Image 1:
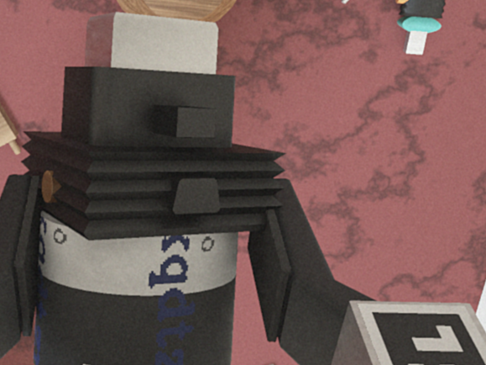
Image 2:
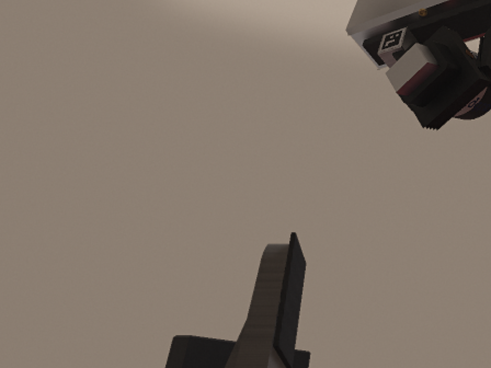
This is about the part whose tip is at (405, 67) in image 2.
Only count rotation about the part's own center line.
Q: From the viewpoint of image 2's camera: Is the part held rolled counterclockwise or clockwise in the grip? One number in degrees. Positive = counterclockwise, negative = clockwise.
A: 26

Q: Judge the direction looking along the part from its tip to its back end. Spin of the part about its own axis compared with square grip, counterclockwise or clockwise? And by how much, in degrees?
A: Counterclockwise, 26°
